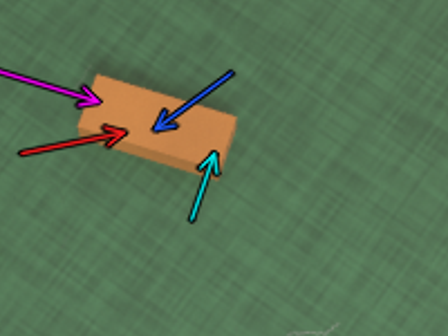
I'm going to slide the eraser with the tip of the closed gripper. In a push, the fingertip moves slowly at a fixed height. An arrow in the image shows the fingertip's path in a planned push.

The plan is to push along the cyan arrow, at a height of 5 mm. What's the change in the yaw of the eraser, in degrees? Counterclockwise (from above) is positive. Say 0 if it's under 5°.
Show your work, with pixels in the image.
The push goes from (191, 219) to (214, 154).
In the image, it goes mostly up.
The center of mass is at (157, 127).
The push's line passes right of the center of mass.
Pushing up, right of the center of mass, turns it counterclockwise.
Answer: 30
